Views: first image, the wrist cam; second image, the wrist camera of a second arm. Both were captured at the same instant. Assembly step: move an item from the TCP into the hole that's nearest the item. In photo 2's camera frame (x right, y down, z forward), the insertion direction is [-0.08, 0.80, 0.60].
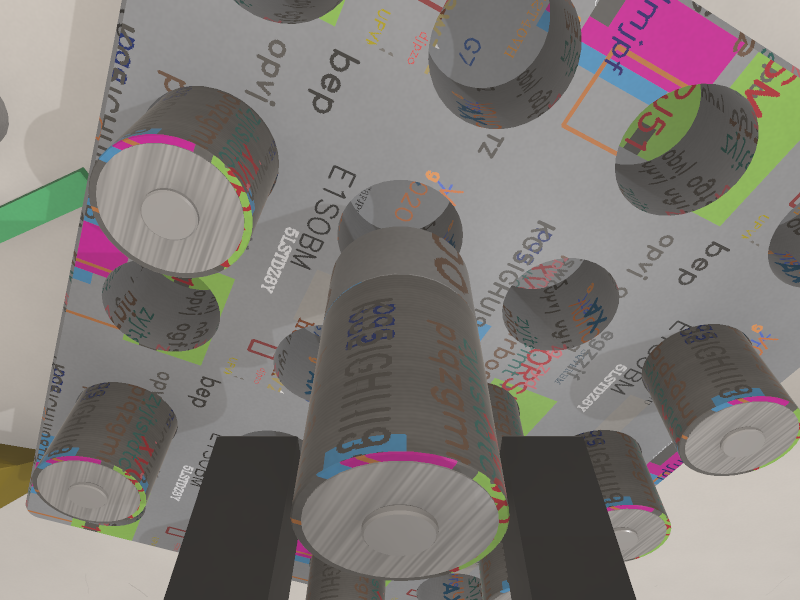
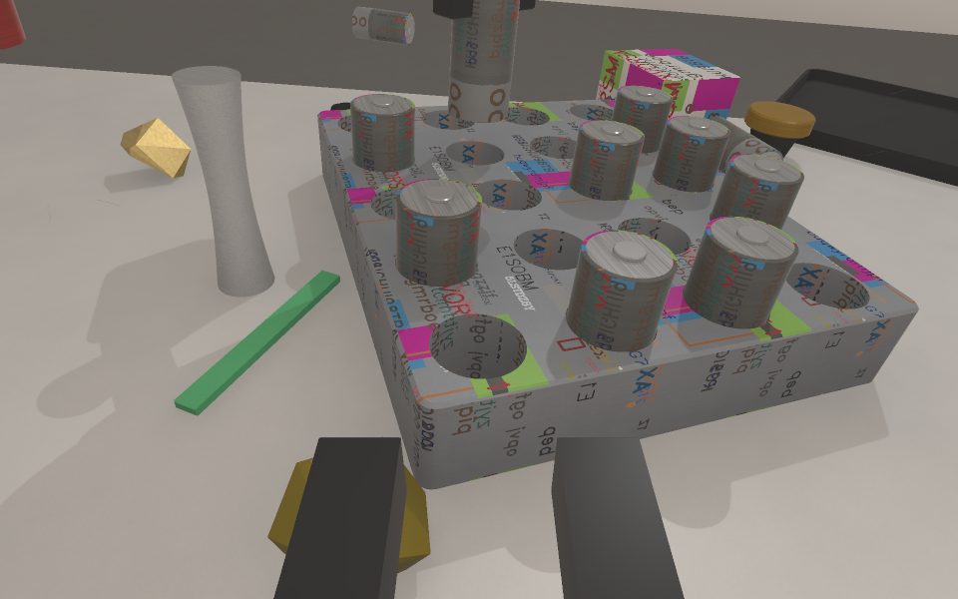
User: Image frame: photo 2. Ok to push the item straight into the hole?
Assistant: Yes. It's lined up and straight, so push it straight in.
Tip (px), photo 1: [399, 286]
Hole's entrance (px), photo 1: [400, 238]
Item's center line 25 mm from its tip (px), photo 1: [399, 378]
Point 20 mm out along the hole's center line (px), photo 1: [399, 292]
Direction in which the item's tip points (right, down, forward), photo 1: [0.00, -0.59, 0.81]
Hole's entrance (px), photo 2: [475, 152]
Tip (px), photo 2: [477, 112]
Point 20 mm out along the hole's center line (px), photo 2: [478, 108]
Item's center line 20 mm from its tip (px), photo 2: [481, 64]
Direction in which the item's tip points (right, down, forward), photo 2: [-0.08, 0.80, 0.59]
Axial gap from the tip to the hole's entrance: 18.2 mm
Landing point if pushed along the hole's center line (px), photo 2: [474, 152]
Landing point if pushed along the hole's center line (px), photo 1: [400, 237]
